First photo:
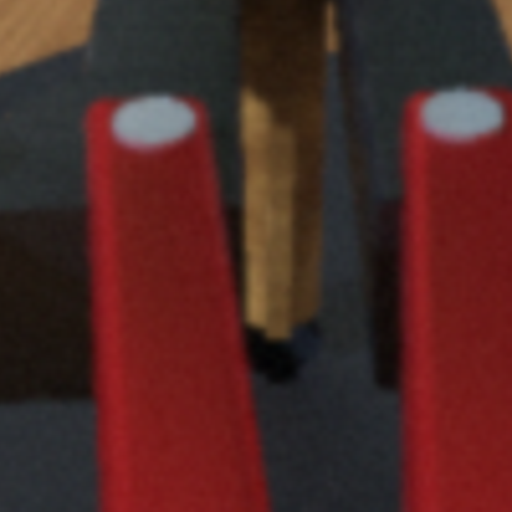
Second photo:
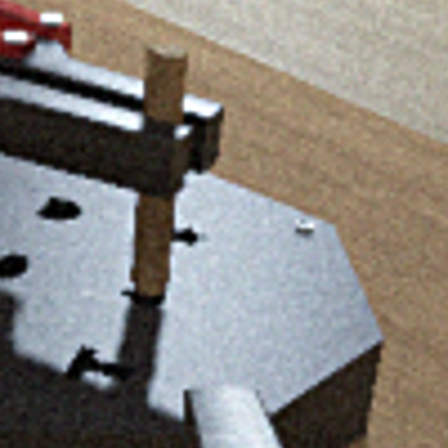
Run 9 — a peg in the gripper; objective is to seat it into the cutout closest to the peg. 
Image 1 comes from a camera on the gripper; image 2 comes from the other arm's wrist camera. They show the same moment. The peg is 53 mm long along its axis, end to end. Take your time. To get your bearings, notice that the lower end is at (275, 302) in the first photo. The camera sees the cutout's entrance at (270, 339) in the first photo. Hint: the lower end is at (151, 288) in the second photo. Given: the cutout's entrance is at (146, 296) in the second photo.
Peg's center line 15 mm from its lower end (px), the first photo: (278, 141)
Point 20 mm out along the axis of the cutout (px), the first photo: (269, 122)
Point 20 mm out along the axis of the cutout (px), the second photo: (155, 211)
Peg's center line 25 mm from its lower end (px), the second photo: (160, 180)
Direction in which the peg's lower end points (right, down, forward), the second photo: [-0.05, 0.87, 0.48]
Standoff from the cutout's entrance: 0.0027 m
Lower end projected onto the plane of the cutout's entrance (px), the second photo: (150, 299)
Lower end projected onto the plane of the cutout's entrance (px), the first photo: (275, 330)
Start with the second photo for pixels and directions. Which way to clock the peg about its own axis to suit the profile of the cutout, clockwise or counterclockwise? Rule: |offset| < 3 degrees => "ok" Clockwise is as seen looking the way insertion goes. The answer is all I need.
Counterclockwise
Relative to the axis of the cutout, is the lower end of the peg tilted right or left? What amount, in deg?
1 degree right
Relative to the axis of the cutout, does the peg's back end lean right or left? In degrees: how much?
1 degree left
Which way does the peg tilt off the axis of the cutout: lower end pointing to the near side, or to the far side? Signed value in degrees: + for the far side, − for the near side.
1
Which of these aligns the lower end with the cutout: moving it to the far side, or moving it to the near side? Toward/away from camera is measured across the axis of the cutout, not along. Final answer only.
Far side
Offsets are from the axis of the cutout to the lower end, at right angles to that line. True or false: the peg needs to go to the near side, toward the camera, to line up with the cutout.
False
